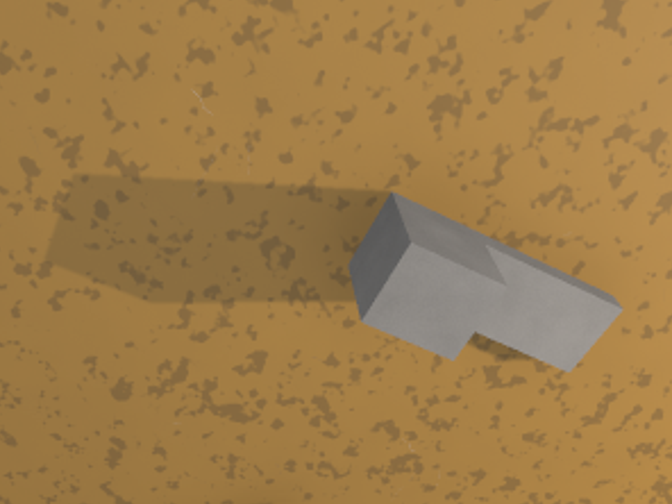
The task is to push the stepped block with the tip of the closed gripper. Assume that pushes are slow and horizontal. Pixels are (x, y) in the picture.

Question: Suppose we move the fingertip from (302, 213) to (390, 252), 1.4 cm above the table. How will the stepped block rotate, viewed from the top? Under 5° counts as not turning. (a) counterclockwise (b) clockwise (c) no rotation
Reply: c
